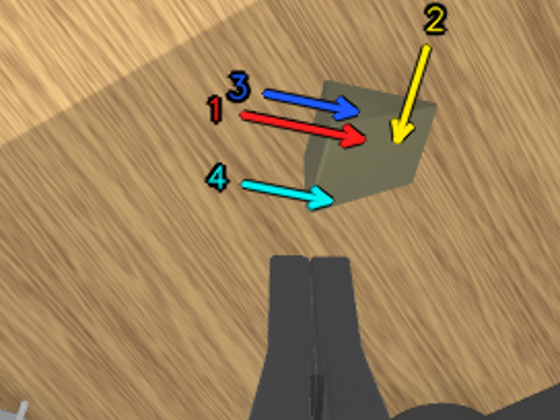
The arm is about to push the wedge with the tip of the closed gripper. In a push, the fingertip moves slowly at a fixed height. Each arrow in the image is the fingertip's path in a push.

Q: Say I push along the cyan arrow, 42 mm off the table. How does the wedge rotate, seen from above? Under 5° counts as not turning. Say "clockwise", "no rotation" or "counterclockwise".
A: counterclockwise
